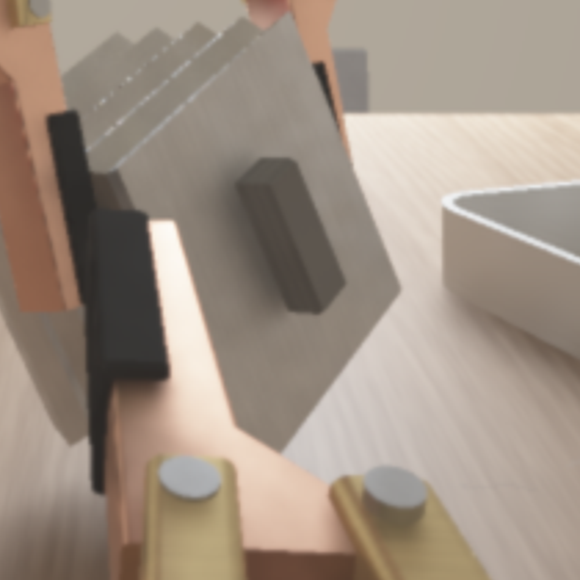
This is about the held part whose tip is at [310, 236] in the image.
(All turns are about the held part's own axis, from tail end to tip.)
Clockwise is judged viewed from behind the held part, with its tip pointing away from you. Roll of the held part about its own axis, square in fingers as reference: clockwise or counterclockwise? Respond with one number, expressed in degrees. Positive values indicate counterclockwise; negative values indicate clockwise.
-22
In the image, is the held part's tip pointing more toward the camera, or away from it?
toward
